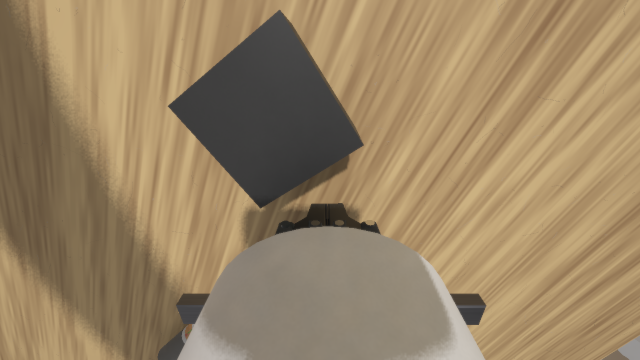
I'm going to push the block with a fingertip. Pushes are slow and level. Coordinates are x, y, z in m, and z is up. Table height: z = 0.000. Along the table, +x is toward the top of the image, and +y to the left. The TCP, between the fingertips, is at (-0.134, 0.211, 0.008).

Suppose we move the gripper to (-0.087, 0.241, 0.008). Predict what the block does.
It slides, and turns clockwise by about 35° (seen from above).
